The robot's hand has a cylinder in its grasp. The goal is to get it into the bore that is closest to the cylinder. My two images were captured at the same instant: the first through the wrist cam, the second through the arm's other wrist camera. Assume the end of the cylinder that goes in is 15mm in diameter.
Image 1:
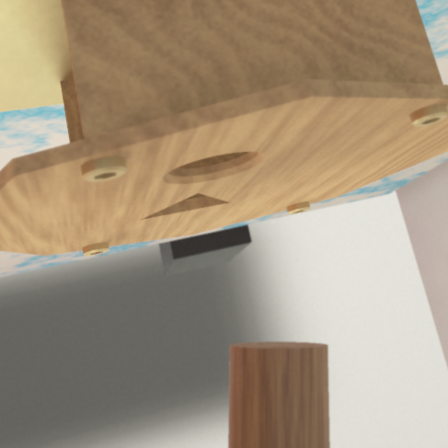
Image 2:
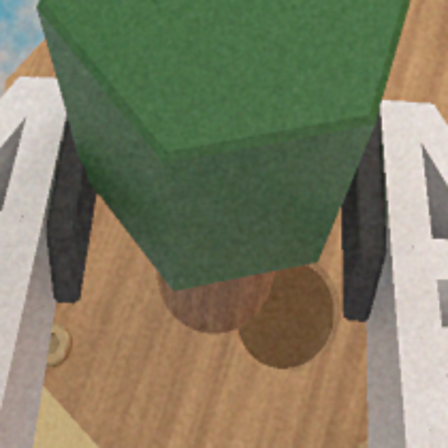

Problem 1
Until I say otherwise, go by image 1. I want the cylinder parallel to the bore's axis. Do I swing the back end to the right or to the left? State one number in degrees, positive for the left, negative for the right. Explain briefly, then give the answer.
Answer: Leading end at (279, 344)
10 mm back along its center line: (279, 415)
If it were straight, that would be at (294, 413)
The difference has a component of 15.9 px to the left
At about 6.73 px/mm, that's 15.9 / 6.73 = 2.4 mm
Its back end leans asin(2.4 / 10) = 14° that way, so its leading end points to the right
So: -14
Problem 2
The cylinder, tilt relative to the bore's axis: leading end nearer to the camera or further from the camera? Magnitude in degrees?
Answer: 1° nearer
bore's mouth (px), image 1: (214, 168)
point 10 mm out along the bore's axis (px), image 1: (227, 228)
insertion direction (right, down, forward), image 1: [-0.24, -0.93, 0.28]
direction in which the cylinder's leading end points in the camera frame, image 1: [0.00, -0.96, 0.27]
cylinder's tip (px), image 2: (215, 270)
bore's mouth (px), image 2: (282, 311)
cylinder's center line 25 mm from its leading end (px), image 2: (218, 223)
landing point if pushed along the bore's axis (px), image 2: (258, 310)
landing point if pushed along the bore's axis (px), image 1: (237, 163)
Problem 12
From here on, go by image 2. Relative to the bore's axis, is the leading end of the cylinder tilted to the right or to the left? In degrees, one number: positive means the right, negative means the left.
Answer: -14
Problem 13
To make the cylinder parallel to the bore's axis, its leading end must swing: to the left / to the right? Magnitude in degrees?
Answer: 14° right
